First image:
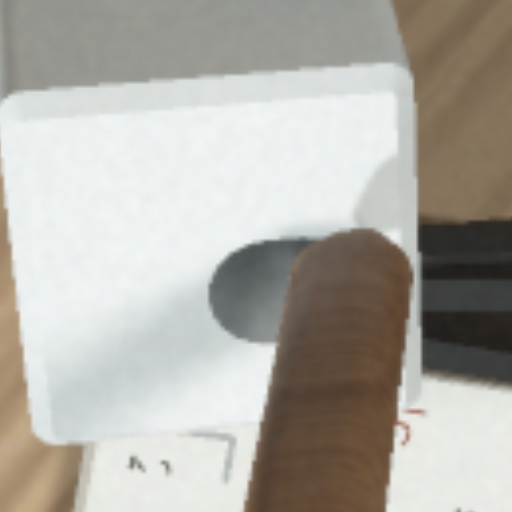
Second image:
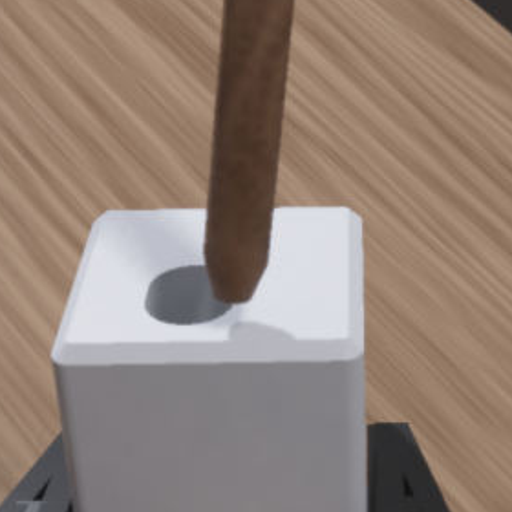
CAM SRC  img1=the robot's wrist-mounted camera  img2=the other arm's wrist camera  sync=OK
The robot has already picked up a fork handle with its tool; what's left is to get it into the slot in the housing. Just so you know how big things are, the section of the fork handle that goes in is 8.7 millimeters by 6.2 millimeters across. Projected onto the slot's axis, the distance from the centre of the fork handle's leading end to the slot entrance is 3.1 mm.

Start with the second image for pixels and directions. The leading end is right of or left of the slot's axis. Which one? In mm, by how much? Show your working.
Leading end at (232, 293), slot at (190, 294)
Gap along the axis ≈ 3.1 mm
Pushed straight in, it lands at (234, 320)
Its miss has a component of 41.0 px right
Scale that way ≈ 10.09 px/mm
Offset = 41.0 / 10.09 = 4.1 mm
Answer: Right, 4.1 mm
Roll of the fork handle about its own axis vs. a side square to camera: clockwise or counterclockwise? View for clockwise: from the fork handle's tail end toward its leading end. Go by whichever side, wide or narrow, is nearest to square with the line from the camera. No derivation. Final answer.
Counterclockwise
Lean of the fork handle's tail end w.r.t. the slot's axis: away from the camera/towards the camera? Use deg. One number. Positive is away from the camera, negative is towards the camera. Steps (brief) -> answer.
If it were straight, the fork handle would be seen about 58° from end-on
It's seen about 68° from end-on
Its tail end leans 68 - 58 = 10° away from the camera, so its leading end points towards the camera
Answer: 10
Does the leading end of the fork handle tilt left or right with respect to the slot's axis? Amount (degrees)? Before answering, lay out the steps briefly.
Leading end at (232, 293)
20 mm back along its center line: (250, 94)
If it were straight, that would be at (219, 106)
The difference has a component of 32.4 px right
At about 10.96 px/mm, that's 32.4 / 10.96 = 3.0 mm
Its tail end leans asin(3.0 / 20) = 9° that way, so its leading end points left
Answer: Left, 9°
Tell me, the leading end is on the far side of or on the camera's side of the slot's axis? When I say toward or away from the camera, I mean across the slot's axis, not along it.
Camera's side
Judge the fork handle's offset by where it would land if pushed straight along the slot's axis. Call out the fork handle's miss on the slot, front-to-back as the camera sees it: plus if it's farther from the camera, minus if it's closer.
-5.4 mm
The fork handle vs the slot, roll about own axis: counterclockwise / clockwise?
Counterclockwise
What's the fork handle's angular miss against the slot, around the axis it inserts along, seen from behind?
6 degrees counterclockwise
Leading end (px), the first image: (356, 252)
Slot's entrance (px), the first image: (286, 291)
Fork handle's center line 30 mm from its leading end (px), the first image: (324, 453)
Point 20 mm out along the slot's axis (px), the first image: (316, 449)
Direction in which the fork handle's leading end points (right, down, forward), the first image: [-0.01, -0.45, 0.89]
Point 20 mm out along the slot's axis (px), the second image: (175, 115)
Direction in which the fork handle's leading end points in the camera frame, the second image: [-0.12, 0.94, 0.32]
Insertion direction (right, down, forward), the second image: [0.01, 0.87, 0.49]
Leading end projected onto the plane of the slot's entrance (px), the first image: (351, 230)
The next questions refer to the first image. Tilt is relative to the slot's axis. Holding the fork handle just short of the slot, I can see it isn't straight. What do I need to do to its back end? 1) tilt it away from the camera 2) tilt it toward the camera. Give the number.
1
